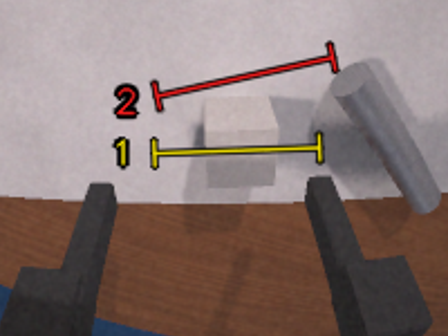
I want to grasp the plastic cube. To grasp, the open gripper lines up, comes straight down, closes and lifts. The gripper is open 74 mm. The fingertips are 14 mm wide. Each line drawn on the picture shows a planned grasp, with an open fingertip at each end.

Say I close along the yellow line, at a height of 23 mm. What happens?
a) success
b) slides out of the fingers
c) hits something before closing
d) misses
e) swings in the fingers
a
